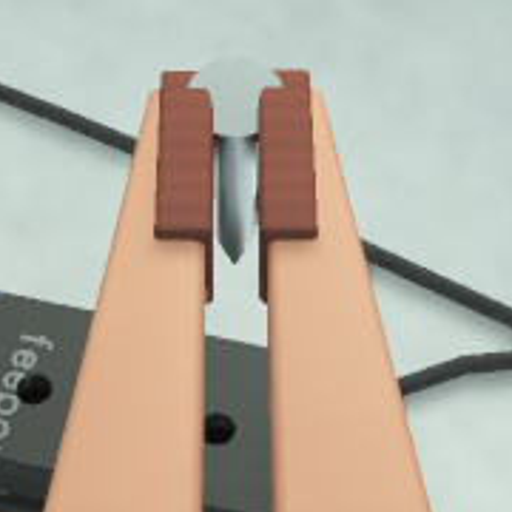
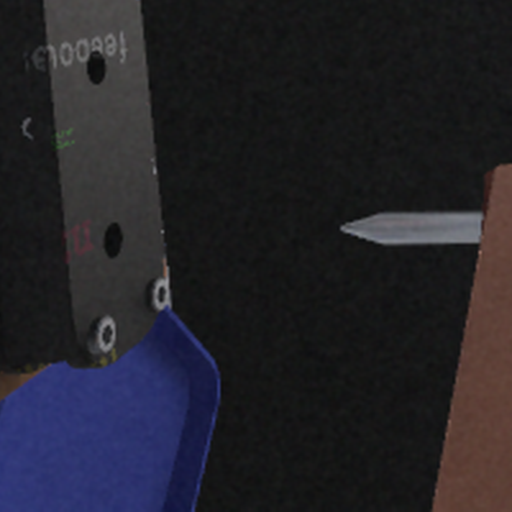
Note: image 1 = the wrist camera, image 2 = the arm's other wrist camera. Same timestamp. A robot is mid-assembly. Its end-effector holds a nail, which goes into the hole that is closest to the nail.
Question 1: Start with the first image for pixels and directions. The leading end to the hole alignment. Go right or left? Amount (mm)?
Left, 2.3 mm
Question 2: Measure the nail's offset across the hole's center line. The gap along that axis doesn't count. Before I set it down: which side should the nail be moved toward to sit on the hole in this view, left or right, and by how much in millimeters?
Left, 2.3 millimeters
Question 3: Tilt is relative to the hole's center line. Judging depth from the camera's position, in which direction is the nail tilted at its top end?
Toward the camera's position
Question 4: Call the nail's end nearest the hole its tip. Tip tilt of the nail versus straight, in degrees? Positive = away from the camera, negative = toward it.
+8°
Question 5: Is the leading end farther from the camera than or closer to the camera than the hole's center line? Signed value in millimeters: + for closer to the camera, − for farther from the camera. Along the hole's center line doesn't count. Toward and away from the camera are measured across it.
-1.4
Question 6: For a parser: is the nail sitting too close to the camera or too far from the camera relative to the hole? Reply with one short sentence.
It is too far from the camera.
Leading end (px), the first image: [234, 261]
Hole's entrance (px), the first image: [216, 429]
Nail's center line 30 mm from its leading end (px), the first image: [235, 118]
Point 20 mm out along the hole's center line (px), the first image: [215, 341]
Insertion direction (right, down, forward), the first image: [0.01, 0.65, 0.76]
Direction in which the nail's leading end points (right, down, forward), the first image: [0.01, 0.54, 0.84]
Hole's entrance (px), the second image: [113, 240]
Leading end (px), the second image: [341, 228]
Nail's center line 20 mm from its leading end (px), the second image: [471, 226]
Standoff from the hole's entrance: 34.3 mm
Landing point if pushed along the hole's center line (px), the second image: [121, 248]
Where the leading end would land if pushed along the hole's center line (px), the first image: [233, 420]
